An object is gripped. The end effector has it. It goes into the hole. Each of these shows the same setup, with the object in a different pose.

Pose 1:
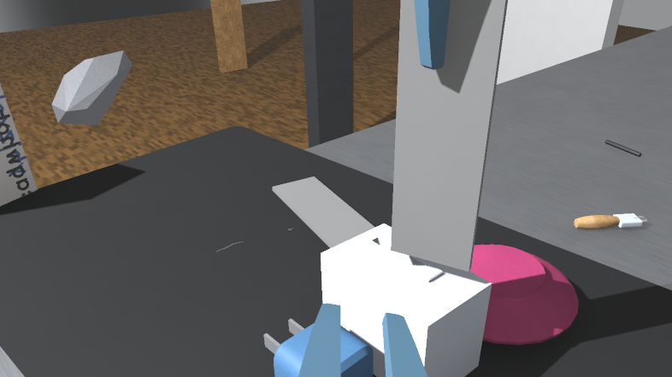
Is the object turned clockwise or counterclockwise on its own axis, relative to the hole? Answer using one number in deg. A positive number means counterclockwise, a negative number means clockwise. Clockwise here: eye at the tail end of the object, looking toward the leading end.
21

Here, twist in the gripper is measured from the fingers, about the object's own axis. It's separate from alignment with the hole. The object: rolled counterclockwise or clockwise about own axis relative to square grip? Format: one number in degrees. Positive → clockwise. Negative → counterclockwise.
-21

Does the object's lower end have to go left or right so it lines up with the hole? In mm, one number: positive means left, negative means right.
11.1

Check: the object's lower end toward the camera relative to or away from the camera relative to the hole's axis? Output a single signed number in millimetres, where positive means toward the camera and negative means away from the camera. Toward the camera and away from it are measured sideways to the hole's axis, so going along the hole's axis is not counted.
9.6

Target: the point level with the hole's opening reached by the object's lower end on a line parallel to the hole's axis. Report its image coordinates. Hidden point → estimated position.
[428, 270]

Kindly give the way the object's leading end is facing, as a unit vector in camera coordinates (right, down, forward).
[-0.01, 0.86, 0.52]

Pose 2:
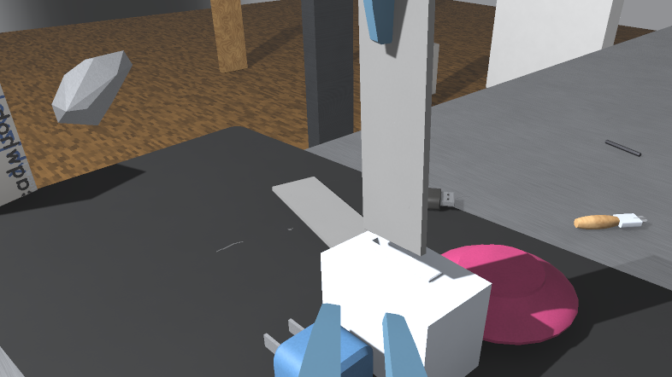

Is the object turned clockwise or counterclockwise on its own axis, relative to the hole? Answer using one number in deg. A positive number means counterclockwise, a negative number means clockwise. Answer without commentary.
-1

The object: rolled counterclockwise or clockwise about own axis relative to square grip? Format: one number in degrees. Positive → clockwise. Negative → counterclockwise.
-8

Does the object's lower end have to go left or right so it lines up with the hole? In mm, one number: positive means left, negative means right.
-3.8

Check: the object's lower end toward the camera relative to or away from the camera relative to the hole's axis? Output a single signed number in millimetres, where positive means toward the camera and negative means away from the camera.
5.8

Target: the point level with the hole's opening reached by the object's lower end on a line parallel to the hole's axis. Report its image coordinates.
[392, 262]

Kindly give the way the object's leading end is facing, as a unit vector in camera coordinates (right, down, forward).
[0.01, 0.90, 0.44]

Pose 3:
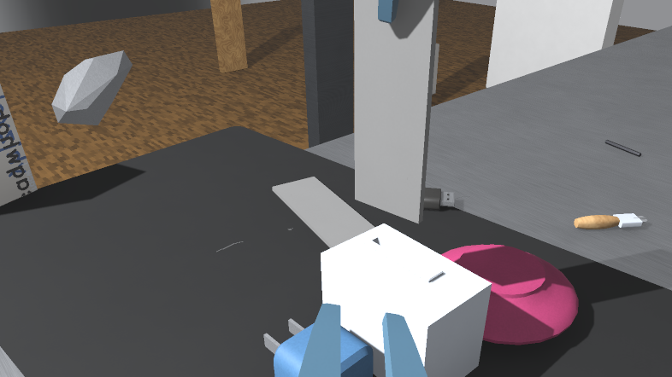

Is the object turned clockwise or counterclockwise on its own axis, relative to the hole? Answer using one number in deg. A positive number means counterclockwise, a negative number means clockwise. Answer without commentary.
10

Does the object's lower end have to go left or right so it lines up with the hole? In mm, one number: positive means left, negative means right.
-6.7

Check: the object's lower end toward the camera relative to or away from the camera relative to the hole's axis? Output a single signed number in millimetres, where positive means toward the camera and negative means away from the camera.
-7.8

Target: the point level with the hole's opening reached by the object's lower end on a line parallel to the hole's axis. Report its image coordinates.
[386, 243]

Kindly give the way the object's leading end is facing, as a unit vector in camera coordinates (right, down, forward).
[-0.01, 0.86, 0.52]

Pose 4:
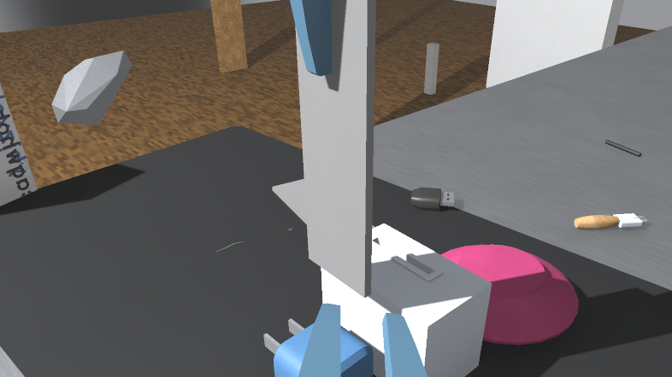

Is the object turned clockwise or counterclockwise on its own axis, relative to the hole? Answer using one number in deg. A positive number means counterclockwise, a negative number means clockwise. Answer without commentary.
0

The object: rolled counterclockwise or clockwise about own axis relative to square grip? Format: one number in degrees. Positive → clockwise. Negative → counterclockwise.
0

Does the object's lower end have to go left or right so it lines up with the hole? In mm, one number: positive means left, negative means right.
-24.2

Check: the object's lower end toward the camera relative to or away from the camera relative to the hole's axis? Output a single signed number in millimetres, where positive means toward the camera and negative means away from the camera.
23.4

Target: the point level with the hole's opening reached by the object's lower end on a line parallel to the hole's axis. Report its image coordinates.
[338, 289]

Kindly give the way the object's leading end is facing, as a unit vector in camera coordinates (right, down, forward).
[-0.01, 0.86, 0.52]

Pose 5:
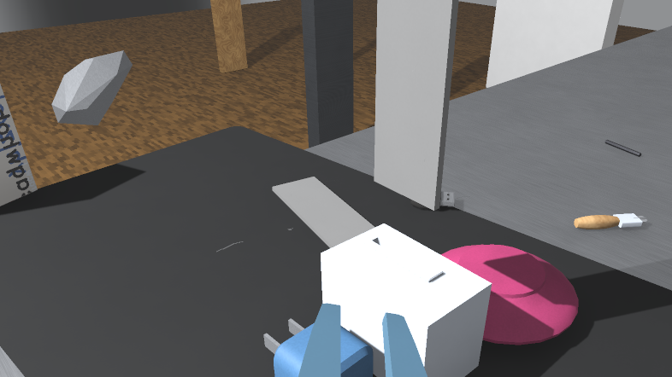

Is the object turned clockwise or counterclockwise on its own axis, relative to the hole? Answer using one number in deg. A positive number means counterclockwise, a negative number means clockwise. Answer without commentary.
0

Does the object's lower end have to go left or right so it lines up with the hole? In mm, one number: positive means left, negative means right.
0.0

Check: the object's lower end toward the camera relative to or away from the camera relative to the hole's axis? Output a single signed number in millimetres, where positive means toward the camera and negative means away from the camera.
0.0

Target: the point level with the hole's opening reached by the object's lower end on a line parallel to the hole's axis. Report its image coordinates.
[402, 254]

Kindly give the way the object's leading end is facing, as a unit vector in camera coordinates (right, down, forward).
[-0.01, 0.86, 0.52]

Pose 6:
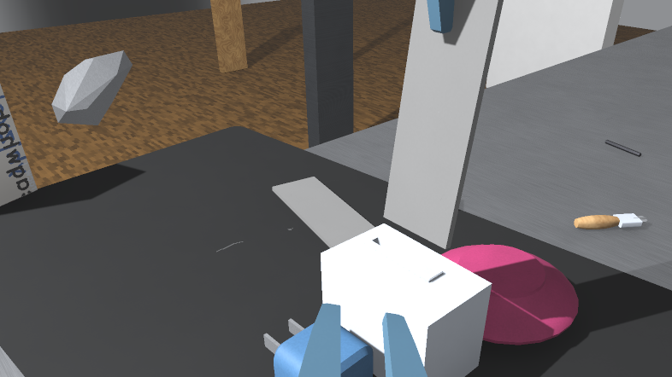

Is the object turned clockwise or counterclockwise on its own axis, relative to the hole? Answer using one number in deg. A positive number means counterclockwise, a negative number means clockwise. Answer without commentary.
2

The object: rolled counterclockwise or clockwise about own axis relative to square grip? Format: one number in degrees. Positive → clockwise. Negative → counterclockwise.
0

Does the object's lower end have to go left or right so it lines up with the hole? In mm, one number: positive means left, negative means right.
4.7

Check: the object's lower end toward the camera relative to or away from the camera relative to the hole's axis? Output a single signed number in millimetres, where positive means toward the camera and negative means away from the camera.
4.9

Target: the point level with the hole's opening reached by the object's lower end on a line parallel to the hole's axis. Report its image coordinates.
[413, 262]

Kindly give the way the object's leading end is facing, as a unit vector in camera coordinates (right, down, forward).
[-0.13, 0.90, 0.42]

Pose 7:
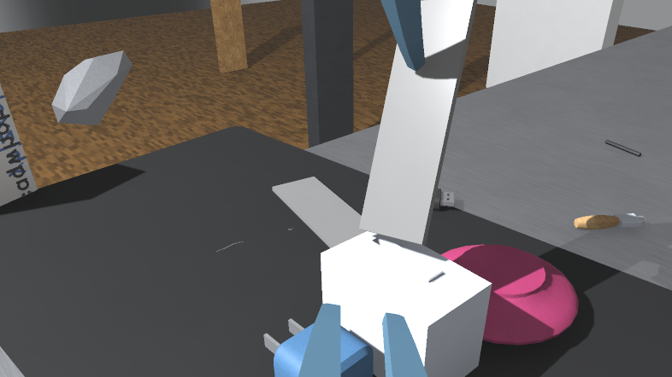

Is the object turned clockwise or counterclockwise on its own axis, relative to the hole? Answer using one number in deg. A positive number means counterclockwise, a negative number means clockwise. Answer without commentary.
8

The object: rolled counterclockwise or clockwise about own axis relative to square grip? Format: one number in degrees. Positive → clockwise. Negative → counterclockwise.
-26

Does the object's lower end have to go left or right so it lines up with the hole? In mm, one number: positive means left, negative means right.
-4.9

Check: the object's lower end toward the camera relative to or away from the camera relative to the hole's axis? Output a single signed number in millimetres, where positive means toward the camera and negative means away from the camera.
-4.7

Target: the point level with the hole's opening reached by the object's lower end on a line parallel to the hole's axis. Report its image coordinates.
[390, 247]

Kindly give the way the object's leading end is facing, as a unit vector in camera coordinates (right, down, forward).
[-0.20, 0.98, 0.05]

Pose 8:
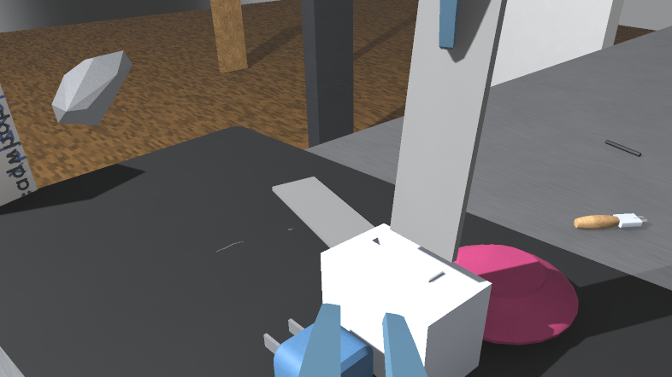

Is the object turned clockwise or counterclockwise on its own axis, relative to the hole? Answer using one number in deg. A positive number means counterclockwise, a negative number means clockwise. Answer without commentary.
1

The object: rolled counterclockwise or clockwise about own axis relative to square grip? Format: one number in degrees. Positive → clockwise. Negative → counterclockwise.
29

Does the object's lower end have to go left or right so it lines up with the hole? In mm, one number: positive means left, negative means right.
7.5

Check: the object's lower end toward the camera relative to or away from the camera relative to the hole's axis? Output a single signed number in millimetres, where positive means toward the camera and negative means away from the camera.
6.4

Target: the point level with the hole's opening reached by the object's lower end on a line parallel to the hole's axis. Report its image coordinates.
[420, 265]

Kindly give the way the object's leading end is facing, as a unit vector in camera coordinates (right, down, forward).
[-0.10, 0.89, 0.44]
